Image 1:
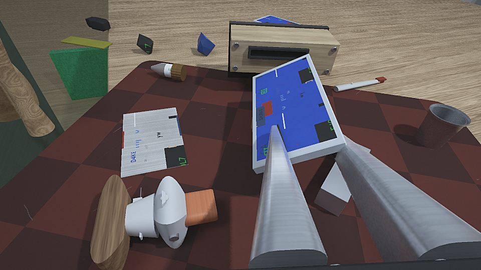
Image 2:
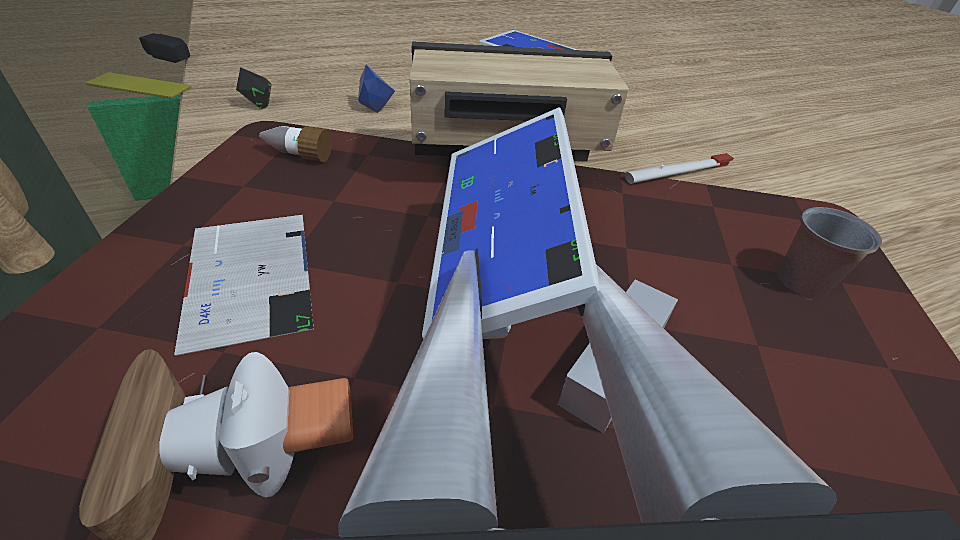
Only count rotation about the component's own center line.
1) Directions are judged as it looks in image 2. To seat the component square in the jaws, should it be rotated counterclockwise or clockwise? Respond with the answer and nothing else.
Clockwise
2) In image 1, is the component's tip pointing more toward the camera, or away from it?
Away
